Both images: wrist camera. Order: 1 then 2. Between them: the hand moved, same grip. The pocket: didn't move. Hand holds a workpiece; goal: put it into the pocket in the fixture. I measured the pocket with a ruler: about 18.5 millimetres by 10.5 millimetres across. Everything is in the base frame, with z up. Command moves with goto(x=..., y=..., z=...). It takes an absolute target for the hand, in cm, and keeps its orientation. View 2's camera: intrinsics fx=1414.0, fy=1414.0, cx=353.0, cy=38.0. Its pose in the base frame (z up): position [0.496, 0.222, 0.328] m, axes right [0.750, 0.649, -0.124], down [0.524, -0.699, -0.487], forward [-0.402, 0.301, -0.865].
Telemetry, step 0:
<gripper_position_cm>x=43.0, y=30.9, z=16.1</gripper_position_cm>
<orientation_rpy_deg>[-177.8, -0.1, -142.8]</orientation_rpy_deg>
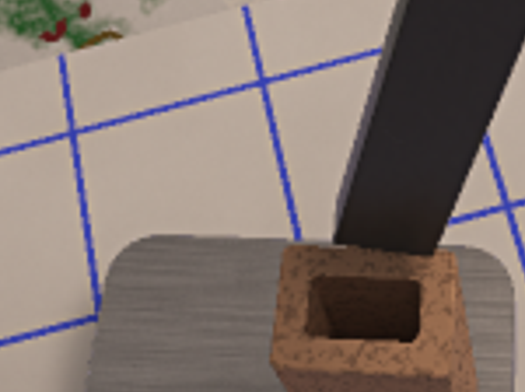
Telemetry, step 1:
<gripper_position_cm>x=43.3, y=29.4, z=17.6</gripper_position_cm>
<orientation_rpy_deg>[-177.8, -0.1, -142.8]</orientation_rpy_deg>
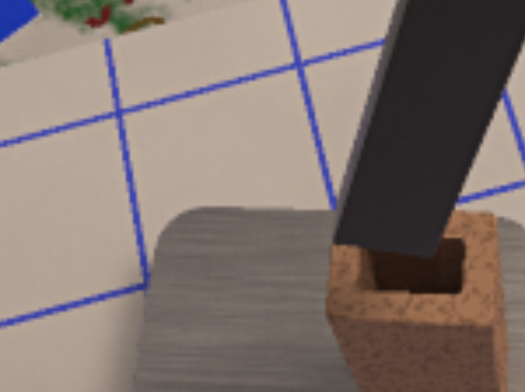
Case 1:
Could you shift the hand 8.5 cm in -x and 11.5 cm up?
goto(x=34.8, y=29.4, z=29.1)
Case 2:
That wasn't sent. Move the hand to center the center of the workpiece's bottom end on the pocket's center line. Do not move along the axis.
goto(x=43.4, y=29.7, z=17.6)
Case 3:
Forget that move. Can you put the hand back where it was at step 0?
goto(x=43.0, y=30.9, z=16.1)
